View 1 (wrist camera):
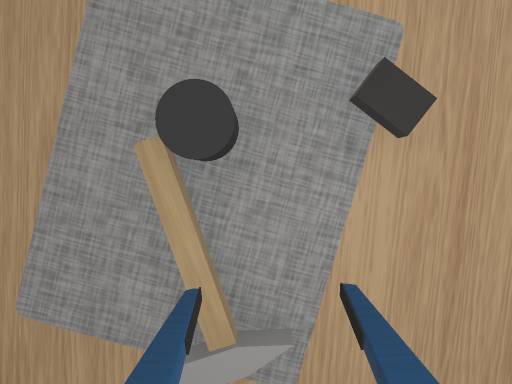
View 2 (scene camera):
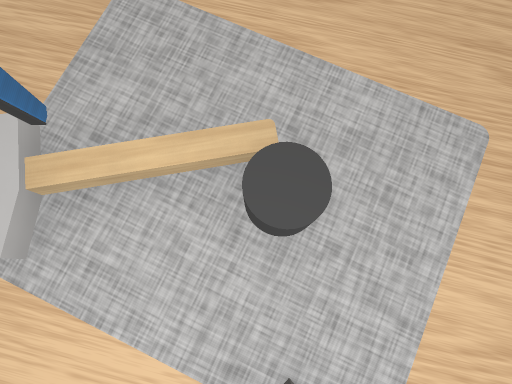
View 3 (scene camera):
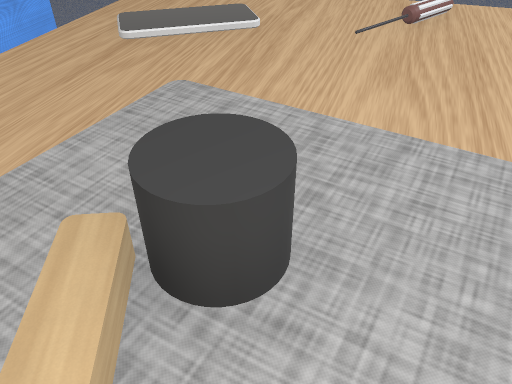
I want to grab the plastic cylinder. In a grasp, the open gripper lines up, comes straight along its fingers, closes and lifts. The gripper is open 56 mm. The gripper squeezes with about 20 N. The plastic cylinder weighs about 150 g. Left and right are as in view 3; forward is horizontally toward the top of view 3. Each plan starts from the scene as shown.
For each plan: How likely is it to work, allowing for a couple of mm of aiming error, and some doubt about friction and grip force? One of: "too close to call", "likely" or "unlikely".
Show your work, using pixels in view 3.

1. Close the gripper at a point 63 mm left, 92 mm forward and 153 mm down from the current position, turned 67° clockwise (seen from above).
Open fingertips: [139, 170] and [137, 260]
Their height above the table: 31 mm
Way in: clear.
The fingers overlap it by 13 mm from their tips.
They only catch its edge, so the first finger pushes it aside.
Answer: unlikely

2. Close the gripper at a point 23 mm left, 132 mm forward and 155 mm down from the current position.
Open fingertips: [185, 151] and [301, 164]
Their height above the table: 30 mm
Way in: clear.
The fingers overlap it by 25 mm from their tips.
They only catch its edge, so the first finger pushes it aside.
Answer: unlikely
